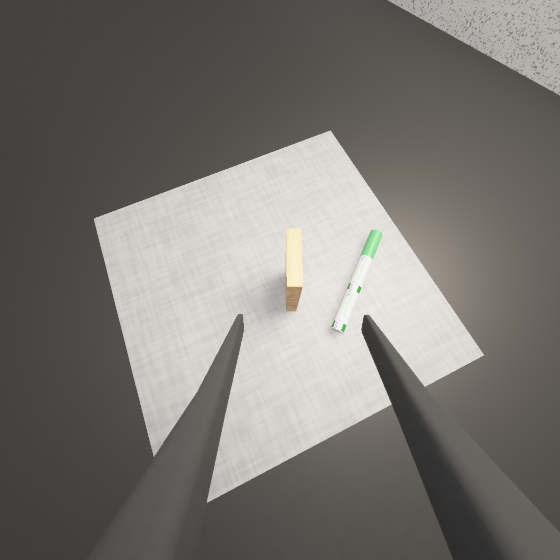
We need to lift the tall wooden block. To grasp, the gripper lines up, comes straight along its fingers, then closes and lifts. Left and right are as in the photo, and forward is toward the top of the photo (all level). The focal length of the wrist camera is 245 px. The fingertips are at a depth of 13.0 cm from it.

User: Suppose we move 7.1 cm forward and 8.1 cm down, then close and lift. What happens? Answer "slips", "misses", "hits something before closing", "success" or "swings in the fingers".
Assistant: success

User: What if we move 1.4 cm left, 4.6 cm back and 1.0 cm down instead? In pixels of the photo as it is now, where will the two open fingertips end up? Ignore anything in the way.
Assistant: [215, 412] and [337, 414]

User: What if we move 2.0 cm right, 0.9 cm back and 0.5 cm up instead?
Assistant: [281, 339] and [408, 340]

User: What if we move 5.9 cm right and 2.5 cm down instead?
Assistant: [343, 327] and [445, 327]

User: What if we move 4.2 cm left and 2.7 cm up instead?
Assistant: [137, 312] and [283, 313]
